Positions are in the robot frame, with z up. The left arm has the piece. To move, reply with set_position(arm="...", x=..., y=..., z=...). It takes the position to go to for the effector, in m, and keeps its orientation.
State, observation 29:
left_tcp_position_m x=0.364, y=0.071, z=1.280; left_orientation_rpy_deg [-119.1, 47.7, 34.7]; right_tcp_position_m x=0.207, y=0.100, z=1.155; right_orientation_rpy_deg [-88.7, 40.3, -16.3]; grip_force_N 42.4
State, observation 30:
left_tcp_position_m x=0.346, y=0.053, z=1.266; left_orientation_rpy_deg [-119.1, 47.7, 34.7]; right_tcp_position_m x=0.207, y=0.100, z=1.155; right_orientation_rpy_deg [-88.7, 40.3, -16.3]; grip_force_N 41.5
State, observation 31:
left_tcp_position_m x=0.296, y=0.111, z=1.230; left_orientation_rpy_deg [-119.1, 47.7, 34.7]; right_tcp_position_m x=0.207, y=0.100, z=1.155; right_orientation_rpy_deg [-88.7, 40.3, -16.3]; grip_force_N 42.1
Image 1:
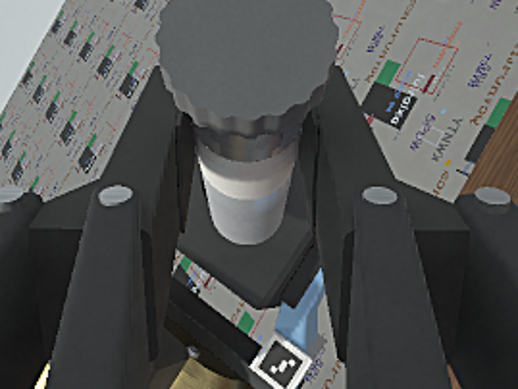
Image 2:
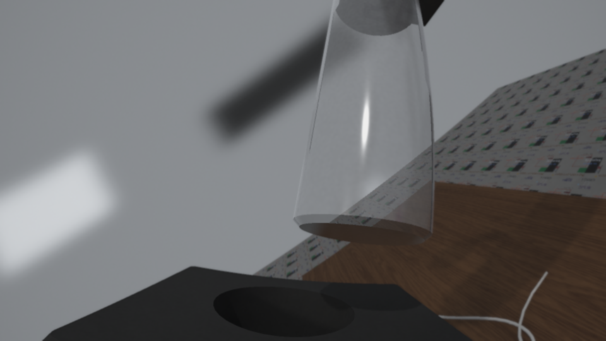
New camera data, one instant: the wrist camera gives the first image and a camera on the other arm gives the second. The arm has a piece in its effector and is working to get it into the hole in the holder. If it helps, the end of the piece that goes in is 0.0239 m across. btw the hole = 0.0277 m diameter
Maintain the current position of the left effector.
set_position(arm="left", x=0.296, y=0.111, z=1.230)
